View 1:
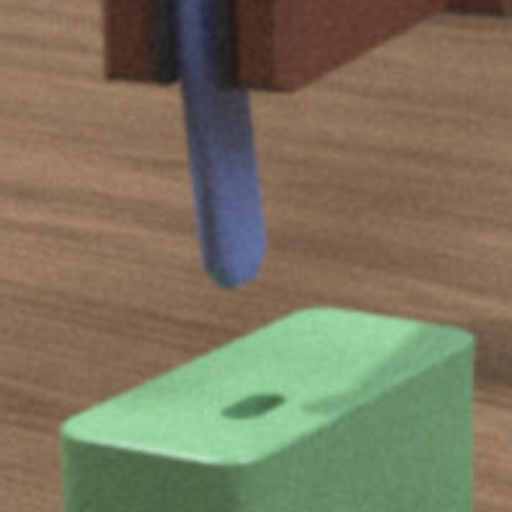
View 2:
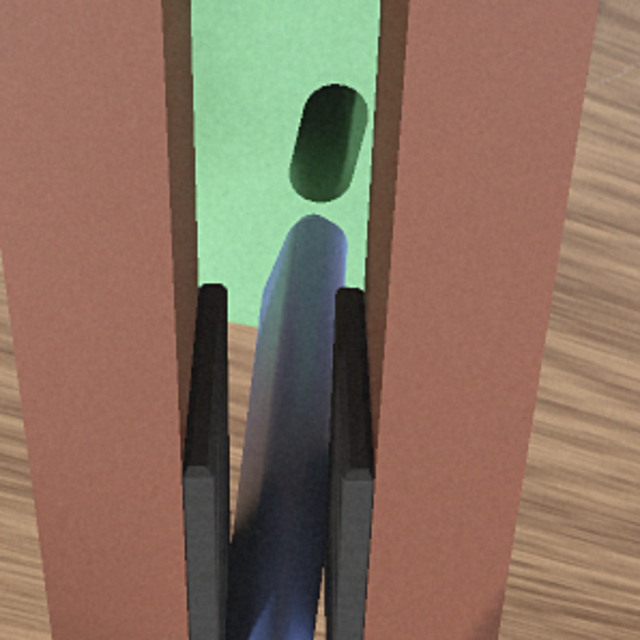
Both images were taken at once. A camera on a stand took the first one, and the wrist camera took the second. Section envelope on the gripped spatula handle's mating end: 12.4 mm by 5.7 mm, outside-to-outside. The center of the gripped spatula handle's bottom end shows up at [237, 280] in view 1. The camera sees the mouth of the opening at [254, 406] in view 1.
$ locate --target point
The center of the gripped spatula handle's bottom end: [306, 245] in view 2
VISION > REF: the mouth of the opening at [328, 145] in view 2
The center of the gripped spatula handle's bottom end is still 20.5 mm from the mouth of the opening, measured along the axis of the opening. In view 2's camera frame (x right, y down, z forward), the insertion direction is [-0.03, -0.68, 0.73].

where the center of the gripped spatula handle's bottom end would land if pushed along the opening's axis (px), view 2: [305, 143]
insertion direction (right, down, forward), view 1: [-0.04, 0.96, 0.27]

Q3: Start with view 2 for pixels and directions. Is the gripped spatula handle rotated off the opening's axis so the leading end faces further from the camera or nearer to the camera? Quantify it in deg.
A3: 6° nearer

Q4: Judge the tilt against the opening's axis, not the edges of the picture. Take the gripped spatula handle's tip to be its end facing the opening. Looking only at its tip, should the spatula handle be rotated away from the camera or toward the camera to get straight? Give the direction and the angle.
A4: Away from the camera, 6°

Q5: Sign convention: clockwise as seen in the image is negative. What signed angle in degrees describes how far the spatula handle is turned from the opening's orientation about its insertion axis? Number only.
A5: -7

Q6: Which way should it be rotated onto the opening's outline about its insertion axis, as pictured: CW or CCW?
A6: CCW

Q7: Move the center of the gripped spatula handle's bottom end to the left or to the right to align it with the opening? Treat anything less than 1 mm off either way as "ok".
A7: right

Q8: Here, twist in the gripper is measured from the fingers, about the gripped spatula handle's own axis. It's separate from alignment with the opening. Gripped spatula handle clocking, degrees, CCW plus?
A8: -18°

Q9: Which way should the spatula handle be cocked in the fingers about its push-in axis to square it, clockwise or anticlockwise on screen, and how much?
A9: anticlockwise, 18°
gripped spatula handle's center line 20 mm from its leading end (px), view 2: [293, 388]
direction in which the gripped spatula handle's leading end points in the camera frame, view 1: [0.04, 0.93, 0.36]
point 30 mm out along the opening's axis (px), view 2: [333, 302]
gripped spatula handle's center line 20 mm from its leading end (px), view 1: [223, 159]
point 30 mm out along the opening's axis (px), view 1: [250, 223]
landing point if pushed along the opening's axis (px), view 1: [240, 404]

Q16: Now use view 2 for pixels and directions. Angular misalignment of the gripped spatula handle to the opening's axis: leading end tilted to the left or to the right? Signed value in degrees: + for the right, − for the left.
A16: +4

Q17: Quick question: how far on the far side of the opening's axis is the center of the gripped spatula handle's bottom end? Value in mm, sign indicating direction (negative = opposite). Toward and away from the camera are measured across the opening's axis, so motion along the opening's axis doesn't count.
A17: -0.2

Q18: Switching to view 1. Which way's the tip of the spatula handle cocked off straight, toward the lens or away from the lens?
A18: Away

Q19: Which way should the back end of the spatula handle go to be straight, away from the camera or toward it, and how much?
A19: Away from the camera, 4 degrees.
